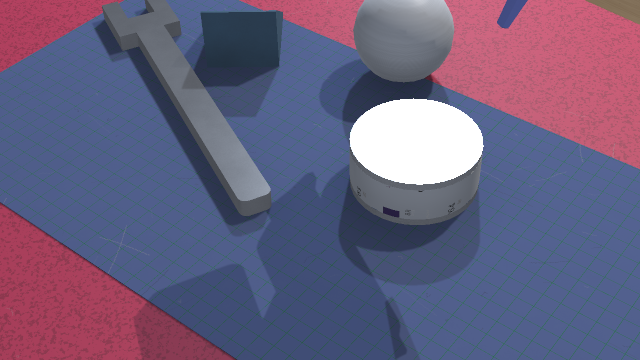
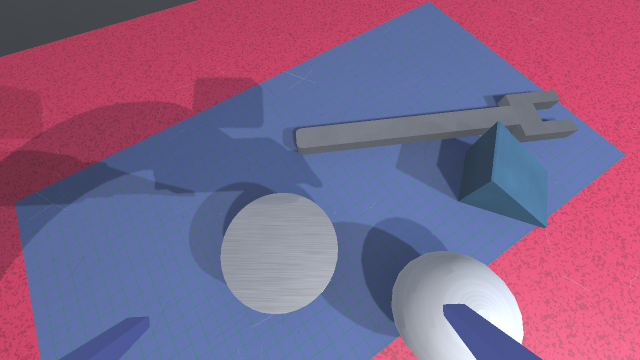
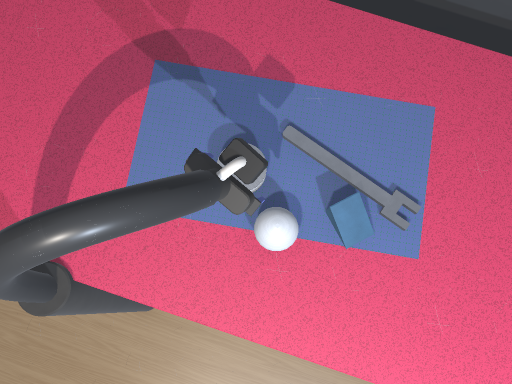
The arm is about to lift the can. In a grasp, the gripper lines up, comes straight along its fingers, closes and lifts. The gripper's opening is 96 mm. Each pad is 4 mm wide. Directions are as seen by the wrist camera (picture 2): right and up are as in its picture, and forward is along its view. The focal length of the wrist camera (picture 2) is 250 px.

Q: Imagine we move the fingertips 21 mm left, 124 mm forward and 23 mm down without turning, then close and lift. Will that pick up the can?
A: Yes.

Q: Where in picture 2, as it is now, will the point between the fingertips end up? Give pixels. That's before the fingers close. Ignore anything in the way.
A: (284, 261)

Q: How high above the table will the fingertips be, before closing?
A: 6 mm

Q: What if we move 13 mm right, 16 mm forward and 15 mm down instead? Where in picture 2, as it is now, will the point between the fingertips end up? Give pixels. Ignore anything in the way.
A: (333, 332)

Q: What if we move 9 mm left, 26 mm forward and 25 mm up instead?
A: (281, 225)
